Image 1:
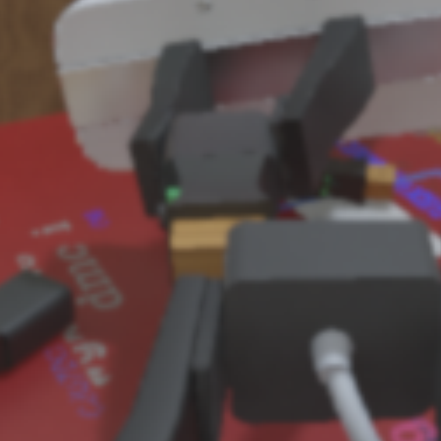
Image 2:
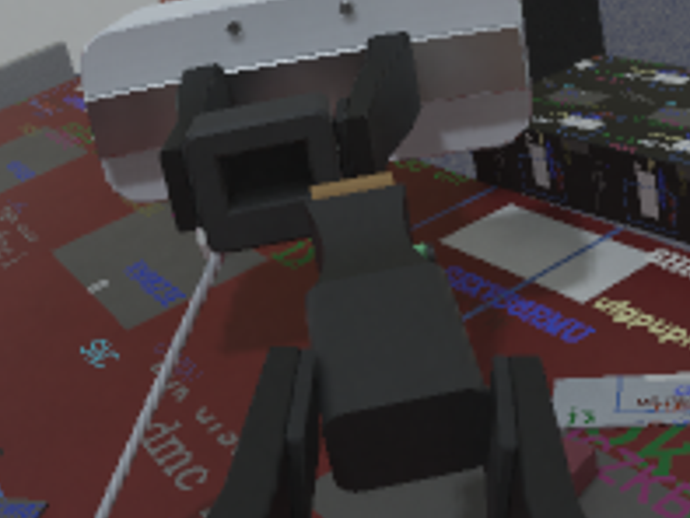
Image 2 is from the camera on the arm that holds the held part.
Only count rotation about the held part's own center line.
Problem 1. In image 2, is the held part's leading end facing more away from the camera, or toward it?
Away
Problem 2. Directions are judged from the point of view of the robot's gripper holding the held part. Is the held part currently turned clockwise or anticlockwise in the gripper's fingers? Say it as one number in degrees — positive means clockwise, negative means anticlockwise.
-9
